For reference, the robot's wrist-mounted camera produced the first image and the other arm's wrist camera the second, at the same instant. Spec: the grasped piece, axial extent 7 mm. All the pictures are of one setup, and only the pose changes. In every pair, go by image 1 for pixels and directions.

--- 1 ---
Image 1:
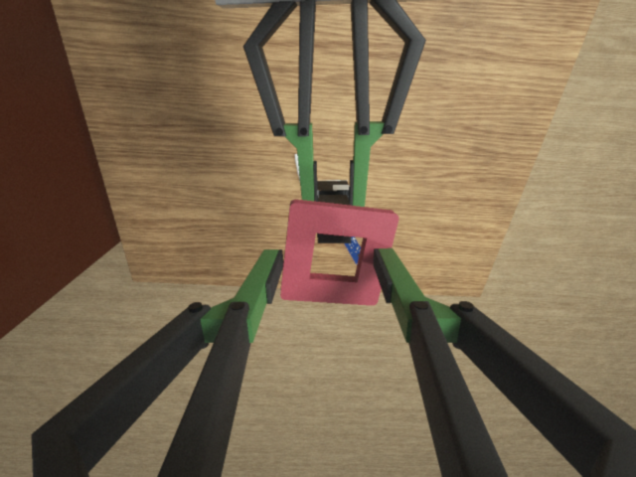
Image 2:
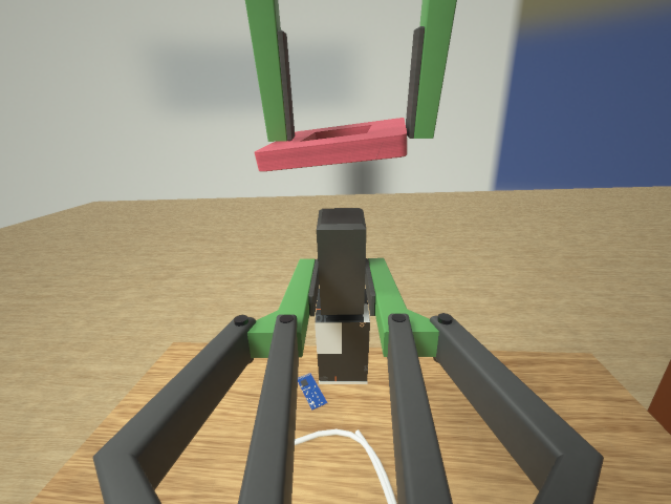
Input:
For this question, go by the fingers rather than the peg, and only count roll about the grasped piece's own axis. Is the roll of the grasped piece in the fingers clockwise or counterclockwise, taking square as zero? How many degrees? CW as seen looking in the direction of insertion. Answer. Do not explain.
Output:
Clockwise, 9 deg
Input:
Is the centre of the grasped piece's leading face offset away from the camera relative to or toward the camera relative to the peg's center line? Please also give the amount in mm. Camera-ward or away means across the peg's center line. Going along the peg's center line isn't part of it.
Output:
Away, 5 mm
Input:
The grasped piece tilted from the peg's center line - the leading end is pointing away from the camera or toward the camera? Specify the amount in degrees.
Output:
Toward, 3 deg

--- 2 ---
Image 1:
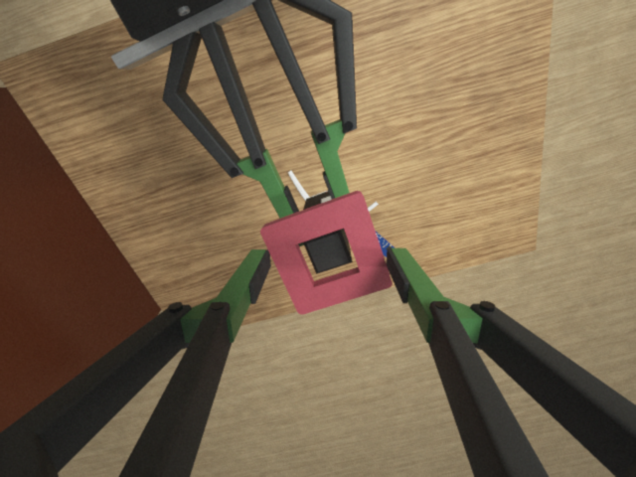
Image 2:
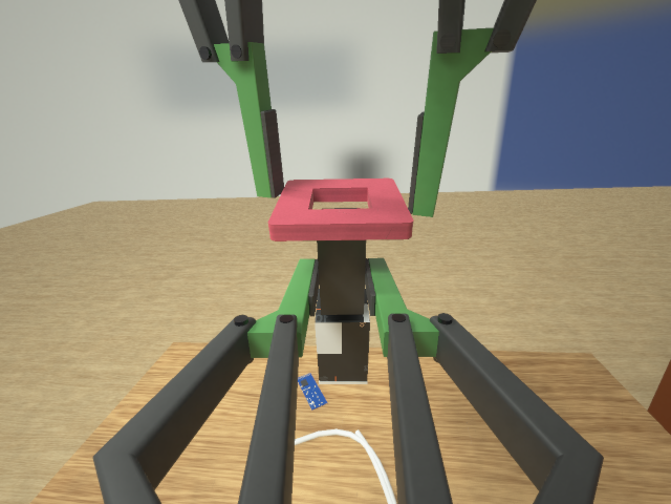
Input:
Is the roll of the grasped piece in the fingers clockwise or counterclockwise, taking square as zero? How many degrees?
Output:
Counterclockwise, 20 deg
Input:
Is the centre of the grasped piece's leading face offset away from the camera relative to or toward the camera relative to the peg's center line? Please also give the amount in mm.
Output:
0 mm
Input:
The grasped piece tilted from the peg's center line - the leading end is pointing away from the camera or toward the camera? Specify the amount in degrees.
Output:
0 deg

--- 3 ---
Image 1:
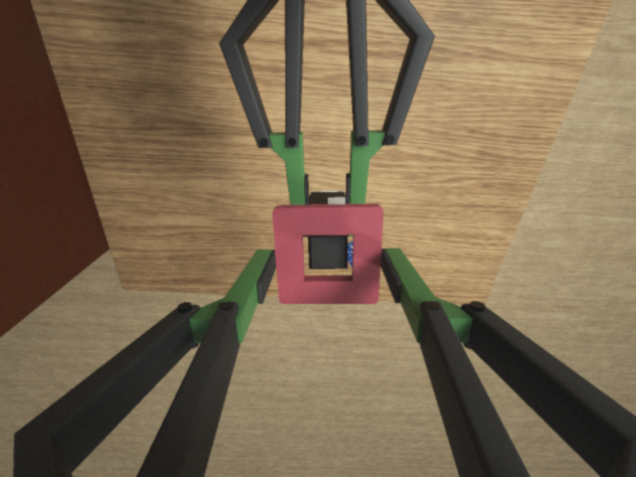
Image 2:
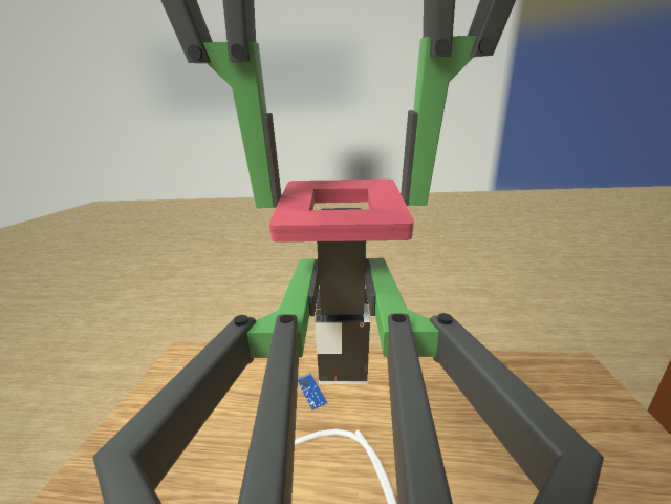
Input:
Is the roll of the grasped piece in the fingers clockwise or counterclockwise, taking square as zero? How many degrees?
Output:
0 deg
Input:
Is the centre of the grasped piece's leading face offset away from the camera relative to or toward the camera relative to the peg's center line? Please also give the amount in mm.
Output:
0 mm
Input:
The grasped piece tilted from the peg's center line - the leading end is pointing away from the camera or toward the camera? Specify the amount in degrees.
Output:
0 deg

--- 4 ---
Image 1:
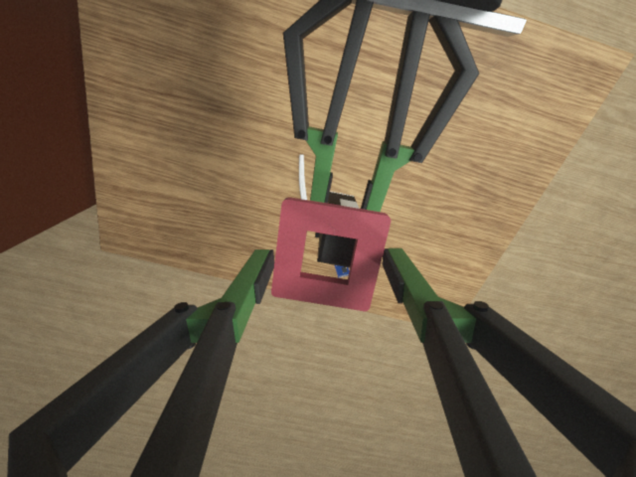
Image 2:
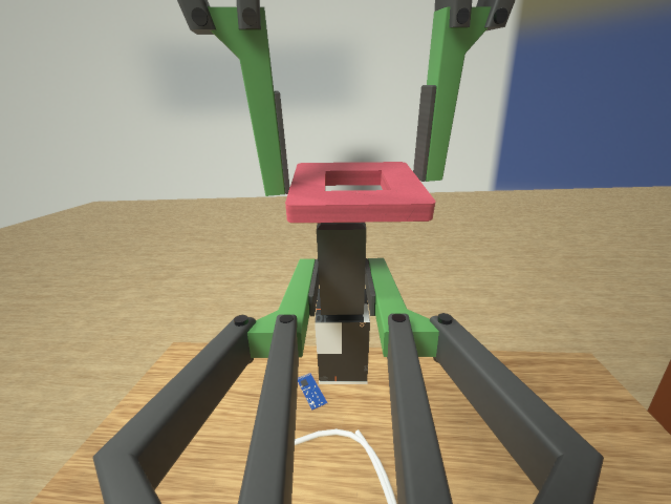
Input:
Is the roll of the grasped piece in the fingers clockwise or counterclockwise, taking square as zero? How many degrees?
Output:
Clockwise, 10 deg
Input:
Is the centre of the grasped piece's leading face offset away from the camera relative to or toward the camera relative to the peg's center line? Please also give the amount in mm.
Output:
Toward, 2 mm
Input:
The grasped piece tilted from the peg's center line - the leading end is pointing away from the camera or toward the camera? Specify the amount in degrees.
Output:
Away, 1 deg
